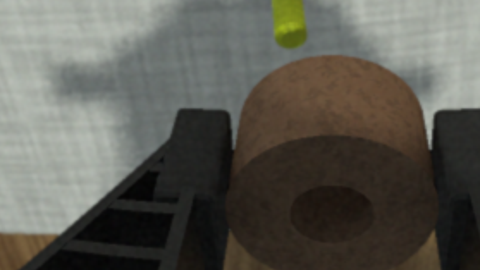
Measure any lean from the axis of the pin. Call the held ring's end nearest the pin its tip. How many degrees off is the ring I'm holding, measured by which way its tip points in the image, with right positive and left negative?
6°

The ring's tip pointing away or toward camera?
away

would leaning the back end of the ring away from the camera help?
yes

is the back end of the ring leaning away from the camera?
no

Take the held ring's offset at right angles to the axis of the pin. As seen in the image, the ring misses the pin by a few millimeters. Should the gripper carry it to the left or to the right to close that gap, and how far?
To the left, 4.8 mm
